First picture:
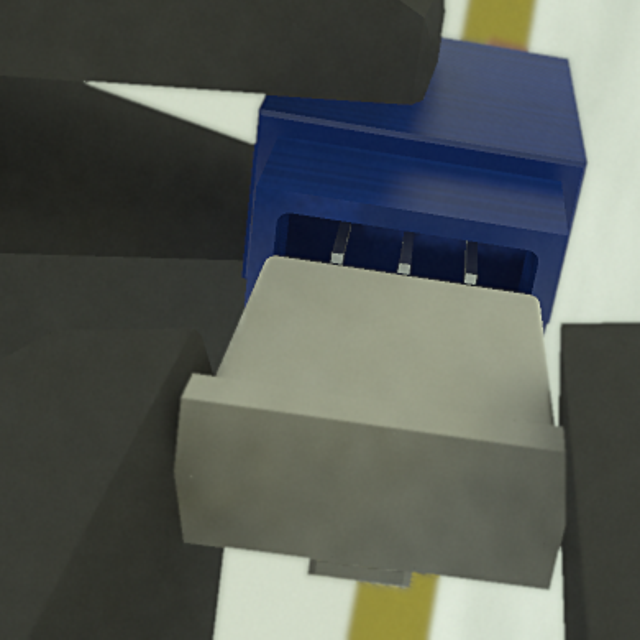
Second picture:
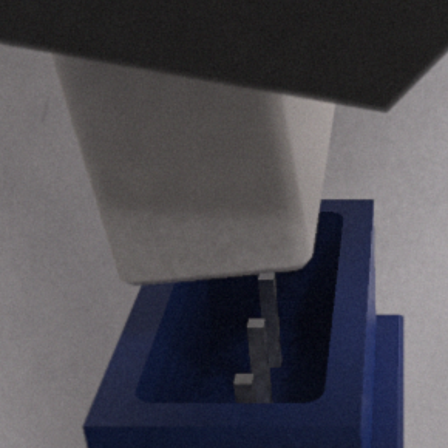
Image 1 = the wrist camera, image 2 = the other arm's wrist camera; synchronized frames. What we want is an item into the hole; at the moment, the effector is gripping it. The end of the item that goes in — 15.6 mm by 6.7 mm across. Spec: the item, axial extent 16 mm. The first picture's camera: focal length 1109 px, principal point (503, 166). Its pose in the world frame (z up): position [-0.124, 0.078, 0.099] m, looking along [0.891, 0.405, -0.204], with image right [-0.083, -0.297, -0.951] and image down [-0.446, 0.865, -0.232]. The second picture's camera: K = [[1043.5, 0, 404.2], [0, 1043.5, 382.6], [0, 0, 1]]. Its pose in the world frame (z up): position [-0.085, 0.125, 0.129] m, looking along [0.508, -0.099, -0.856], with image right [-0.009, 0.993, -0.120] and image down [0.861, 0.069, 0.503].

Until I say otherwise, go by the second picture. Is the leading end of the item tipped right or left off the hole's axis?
right
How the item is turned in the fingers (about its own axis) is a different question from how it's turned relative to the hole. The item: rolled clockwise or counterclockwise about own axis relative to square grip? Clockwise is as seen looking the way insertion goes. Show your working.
Across its leading end, its midline runs from (160, 194) to (326, 176)
Square in the fingers, that would run from (159, 200) to (325, 170)
So it's rolled about 11° clockwise
Answer: clockwise
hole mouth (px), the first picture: (402, 281)
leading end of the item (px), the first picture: (396, 326)
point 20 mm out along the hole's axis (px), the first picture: (369, 514)
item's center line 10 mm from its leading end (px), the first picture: (383, 421)
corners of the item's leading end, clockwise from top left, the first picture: (266, 252), (541, 294), (519, 396), (253, 358)
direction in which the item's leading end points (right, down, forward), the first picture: [-0.03, -0.33, 0.95]
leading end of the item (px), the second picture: (243, 185)
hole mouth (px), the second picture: (253, 293)
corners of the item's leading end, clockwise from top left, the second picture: (193, 122), (336, 106), (312, 272), (116, 291)
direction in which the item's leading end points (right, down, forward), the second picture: [0.11, 0.81, 0.57]
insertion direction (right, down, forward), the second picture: [0.00, 0.82, 0.57]
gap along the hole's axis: 4.9 mm
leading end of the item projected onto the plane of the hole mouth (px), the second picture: (253, 292)
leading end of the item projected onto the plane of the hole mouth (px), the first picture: (402, 281)
